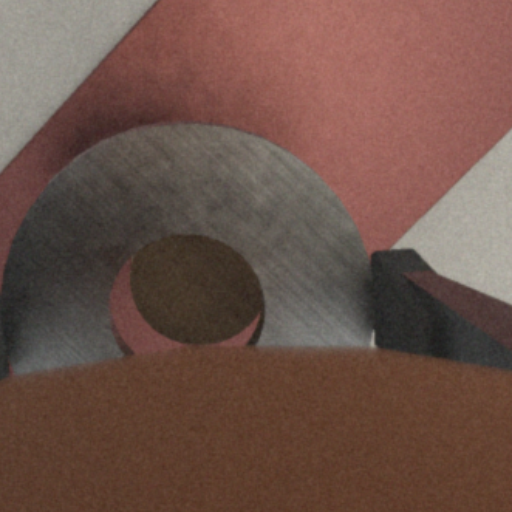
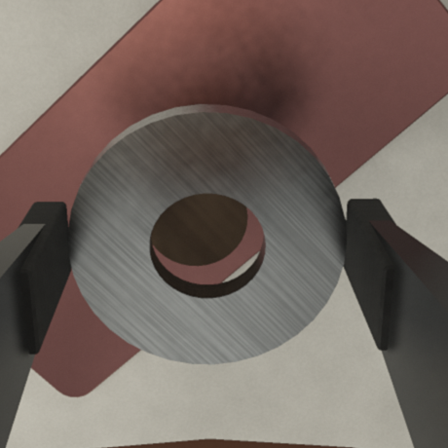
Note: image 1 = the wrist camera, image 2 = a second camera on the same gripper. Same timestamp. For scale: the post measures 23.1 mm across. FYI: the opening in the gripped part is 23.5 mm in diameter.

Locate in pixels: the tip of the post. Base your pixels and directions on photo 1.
(199, 279)
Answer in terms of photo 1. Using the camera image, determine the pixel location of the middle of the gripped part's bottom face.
(186, 300)
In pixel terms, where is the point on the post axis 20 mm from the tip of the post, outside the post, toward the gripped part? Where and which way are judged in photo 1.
(205, 319)
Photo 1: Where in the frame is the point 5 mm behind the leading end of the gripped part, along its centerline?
(186, 308)
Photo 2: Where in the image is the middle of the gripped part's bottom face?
(207, 235)
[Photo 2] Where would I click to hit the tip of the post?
(195, 218)
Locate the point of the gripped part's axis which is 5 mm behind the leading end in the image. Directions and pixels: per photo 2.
(207, 245)
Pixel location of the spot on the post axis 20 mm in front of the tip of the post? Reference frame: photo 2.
(194, 254)
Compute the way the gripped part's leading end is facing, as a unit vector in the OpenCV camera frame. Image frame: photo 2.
[-0.01, -0.39, 0.92]
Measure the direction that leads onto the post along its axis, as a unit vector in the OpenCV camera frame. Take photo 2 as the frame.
[-0.01, -0.34, 0.94]
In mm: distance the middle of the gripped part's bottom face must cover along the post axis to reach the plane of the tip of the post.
10 mm
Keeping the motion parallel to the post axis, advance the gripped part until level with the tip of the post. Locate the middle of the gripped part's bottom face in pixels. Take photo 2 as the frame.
(207, 218)
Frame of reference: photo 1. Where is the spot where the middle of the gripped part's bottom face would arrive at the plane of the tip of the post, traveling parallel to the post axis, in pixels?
(184, 281)
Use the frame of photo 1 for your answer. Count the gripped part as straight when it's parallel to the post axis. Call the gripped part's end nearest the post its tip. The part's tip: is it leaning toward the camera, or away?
away
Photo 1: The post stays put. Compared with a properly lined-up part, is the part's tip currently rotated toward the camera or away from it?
The tip is rotated 3° away from the camera.
